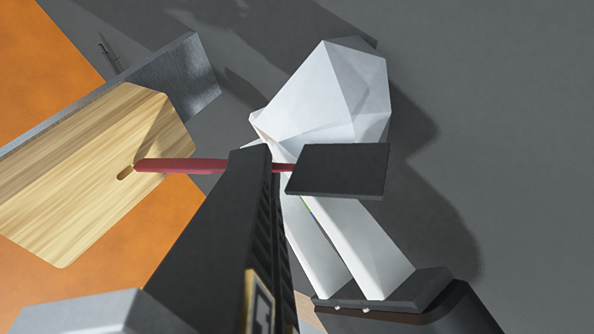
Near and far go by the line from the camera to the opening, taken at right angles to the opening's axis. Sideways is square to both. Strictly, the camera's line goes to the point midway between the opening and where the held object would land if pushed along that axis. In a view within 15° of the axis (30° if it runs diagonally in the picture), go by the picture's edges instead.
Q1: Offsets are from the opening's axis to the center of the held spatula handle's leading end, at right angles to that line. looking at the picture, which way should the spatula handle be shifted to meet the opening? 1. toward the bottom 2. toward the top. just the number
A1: 1
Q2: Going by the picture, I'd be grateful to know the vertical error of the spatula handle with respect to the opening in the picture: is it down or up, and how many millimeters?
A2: Up, 6.8 mm
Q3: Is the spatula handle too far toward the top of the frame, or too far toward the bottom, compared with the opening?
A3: Too far toward the top
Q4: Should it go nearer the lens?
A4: Yes
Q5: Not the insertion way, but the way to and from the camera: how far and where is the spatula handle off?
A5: 2.2 mm too far from the camera
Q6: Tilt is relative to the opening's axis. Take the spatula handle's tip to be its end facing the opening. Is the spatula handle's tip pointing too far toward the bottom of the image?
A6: Yes
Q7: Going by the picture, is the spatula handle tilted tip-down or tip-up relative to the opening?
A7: tip-down
